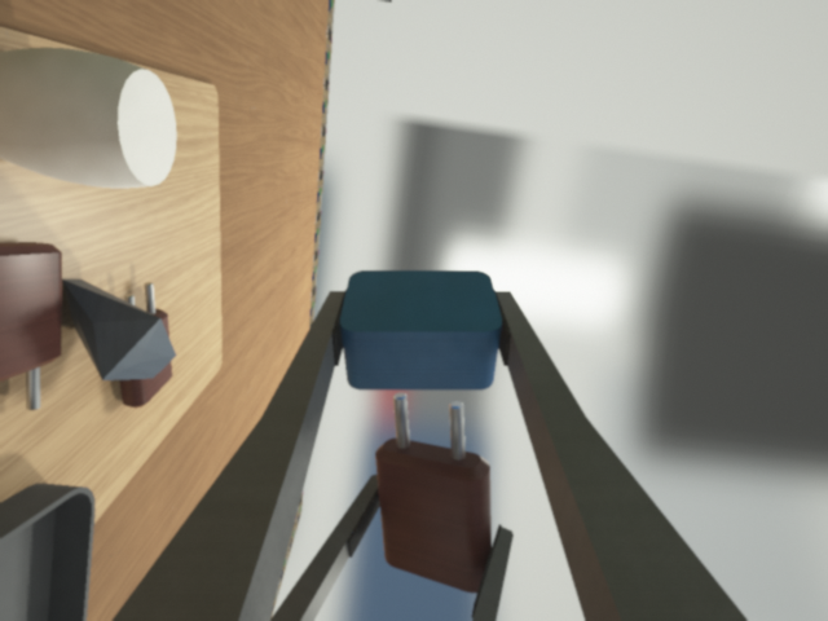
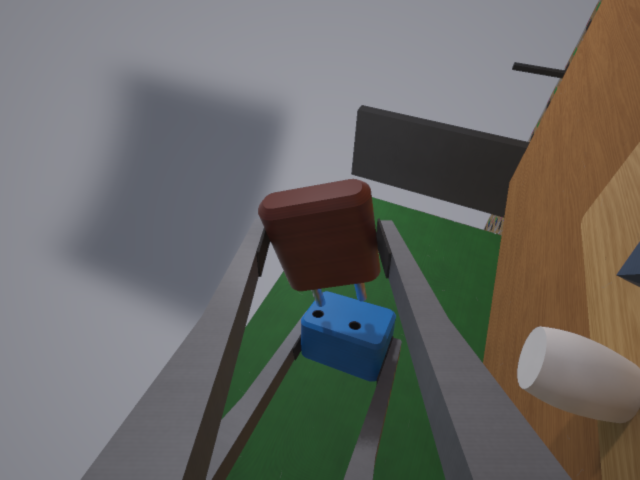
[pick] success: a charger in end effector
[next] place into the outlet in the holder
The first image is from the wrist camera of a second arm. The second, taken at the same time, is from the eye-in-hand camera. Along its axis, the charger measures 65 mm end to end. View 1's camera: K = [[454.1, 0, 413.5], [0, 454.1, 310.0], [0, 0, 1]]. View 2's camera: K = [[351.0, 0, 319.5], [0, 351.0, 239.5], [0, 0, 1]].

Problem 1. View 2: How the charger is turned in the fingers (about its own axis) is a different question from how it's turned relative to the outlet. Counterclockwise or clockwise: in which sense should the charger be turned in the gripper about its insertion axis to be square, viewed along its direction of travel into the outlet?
Clockwise

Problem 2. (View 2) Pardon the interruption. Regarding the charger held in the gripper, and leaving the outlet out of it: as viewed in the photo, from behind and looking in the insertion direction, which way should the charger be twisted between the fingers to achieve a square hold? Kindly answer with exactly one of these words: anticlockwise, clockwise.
clockwise

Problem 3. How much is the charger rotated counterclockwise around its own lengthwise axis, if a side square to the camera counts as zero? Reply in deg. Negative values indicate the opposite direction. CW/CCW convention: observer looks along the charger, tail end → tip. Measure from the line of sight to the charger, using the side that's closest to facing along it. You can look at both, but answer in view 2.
-9

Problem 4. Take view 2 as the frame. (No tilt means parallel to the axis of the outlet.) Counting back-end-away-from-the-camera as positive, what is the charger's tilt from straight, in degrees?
-19 degrees

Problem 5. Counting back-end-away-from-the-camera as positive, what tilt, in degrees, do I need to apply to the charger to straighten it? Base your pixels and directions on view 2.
19 degrees

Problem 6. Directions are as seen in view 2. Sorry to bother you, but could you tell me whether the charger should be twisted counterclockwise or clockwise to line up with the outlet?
Clockwise

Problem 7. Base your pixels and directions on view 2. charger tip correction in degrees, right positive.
-10
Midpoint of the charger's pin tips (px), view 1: (427, 399)
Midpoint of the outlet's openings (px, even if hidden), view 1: (435, 371)
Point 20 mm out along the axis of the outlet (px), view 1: (433, 416)
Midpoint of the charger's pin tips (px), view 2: (341, 300)
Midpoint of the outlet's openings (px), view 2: (336, 319)
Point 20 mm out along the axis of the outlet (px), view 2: (337, 285)
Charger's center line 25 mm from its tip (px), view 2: (332, 267)
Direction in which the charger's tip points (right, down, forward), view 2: [0.20, 0.67, 0.72]
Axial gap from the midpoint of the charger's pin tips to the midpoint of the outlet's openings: 12.0 mm
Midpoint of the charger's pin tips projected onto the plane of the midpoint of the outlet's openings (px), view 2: (340, 320)
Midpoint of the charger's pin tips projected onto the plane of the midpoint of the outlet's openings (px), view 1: (427, 371)
